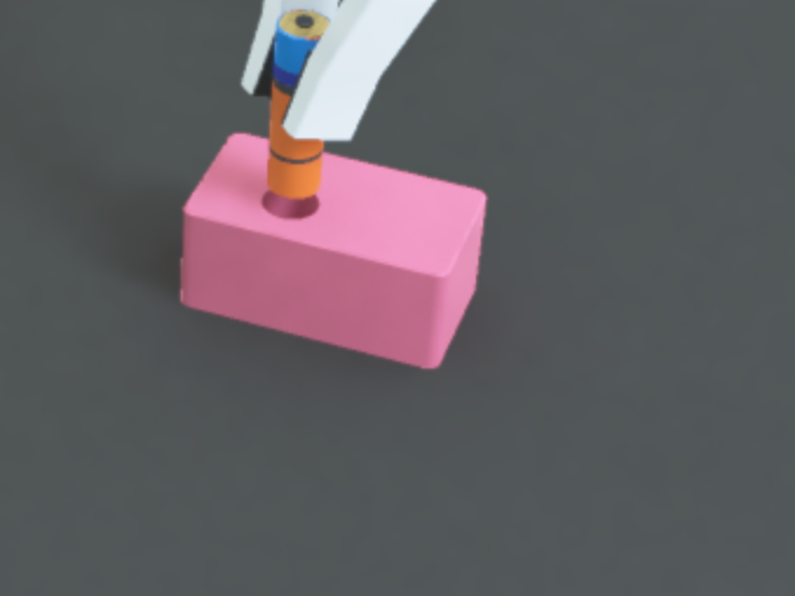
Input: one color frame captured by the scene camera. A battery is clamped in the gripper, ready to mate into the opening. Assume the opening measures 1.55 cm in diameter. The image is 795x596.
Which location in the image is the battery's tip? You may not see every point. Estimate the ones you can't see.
(293, 183)

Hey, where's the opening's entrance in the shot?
(290, 202)

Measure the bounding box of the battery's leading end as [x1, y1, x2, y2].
[266, 168, 320, 199]

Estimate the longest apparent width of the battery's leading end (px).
54

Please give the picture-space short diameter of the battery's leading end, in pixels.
31

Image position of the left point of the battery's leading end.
(266, 182)

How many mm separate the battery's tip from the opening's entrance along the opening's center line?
6.4 mm

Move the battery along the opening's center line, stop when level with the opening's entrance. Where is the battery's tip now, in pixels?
(292, 203)

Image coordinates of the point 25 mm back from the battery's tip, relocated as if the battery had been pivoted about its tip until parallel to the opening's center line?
(298, 105)
